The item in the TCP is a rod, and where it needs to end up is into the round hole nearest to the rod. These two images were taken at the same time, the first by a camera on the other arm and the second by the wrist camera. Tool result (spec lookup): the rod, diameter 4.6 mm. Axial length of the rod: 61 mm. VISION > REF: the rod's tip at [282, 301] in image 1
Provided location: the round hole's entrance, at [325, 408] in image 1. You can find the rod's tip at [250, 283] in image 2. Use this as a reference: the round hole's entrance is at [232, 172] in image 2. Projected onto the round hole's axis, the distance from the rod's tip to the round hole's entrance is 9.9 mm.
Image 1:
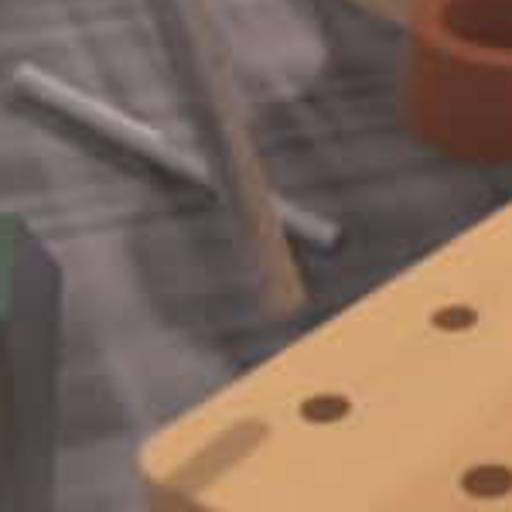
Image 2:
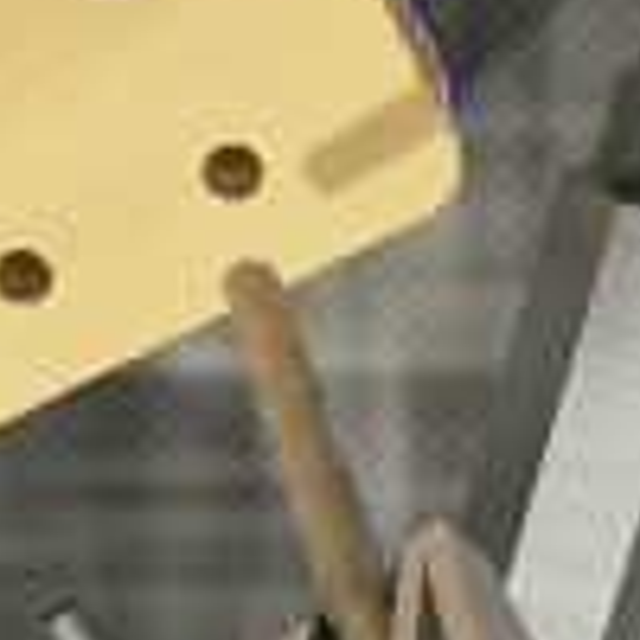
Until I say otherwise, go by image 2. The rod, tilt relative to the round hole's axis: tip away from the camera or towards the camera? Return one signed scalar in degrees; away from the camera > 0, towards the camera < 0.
-2
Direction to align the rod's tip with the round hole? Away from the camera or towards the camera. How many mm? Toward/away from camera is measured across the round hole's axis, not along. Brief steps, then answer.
Image 2: tip at [250, 283], round hole at [232, 172]
Image 1: tip at [282, 301], round hole at [325, 408]
Let g be the gap along the axis, d the offset away from image 2's camera, and s the offset to the right in image 2
s ≈ 1.7 mm
In image 2 it looks 8.8 mm out along the axis: 0.4 g + 0.92 d - 0.01 s = 8.8
In image 1 it looks 10.9 mm out along the axis: 0.83 g + 0.55 d - 0.12 s = 10.9
Solving: g = 9.9 mm, d = 5.3 mm
Final answer: towards, 5.3 mm
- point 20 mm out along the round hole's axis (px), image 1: [301, 228]
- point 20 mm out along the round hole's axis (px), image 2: [228, 279]
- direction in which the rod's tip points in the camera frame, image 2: [-0.22, -0.52, 0.83]
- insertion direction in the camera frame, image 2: [-0.05, -0.48, 0.87]
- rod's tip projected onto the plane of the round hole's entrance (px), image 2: [251, 231]
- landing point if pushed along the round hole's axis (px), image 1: [294, 385]
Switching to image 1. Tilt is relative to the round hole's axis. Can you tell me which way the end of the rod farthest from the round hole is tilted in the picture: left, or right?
Left
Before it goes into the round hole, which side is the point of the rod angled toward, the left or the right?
It's angled toward the right.
